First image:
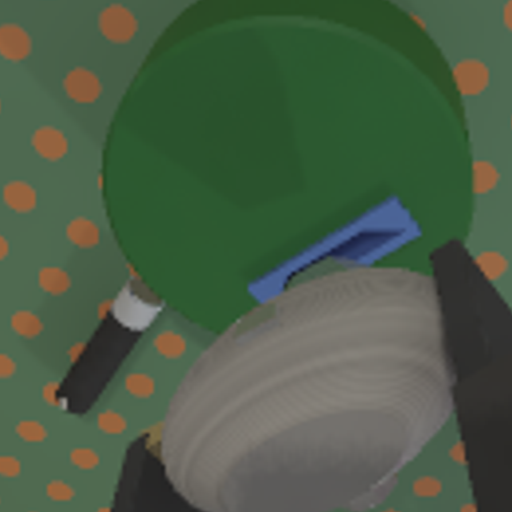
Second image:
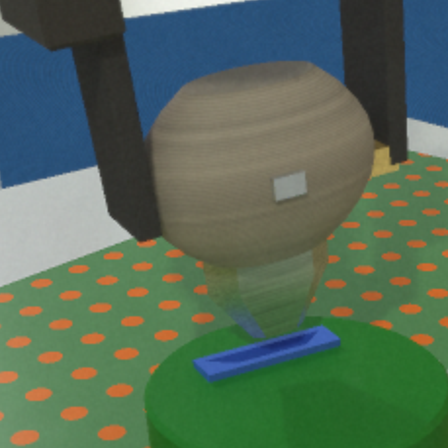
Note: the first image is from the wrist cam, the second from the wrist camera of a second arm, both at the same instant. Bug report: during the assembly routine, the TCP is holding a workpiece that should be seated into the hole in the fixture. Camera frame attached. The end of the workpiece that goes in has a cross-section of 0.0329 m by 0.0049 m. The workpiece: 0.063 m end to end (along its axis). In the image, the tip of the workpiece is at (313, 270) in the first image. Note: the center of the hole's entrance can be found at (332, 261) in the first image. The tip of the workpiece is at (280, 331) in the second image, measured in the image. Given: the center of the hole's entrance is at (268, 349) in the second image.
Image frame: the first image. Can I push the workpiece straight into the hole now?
No. Tilt the workpiece's tail end 3° to the left and 5° further from the camera, pivoting on its tip. Twist it 4° anticlockwise, as seen from its tail end. Move the workpiece 3.7 mm to the right and 1.3 mm further from the camera. Then push it straight in.
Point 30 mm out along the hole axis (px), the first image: (324, 347)
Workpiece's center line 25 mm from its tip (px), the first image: (313, 334)
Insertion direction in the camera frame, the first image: [0.06, -0.57, 0.82]
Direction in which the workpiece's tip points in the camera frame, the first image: [0.00, -0.51, 0.86]
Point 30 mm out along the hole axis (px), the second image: (262, 238)
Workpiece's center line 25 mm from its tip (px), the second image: (268, 240)
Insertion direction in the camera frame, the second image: [0.00, 0.84, 0.55]
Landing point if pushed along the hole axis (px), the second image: (280, 352)
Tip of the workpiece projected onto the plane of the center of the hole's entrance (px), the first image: (315, 255)
